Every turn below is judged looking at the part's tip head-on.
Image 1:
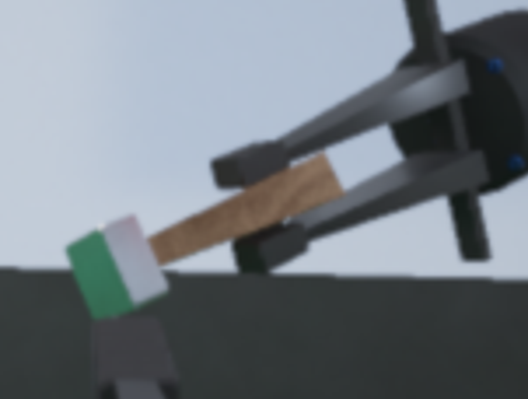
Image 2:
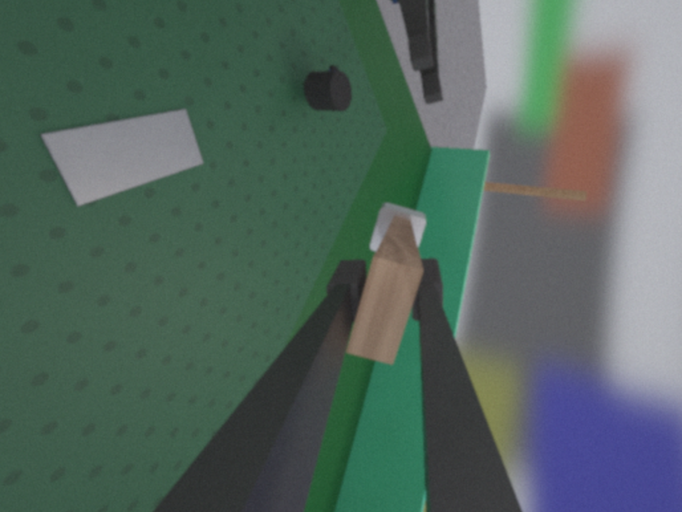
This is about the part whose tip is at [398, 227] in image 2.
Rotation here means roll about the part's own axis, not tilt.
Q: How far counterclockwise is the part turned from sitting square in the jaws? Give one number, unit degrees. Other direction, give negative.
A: 17.3
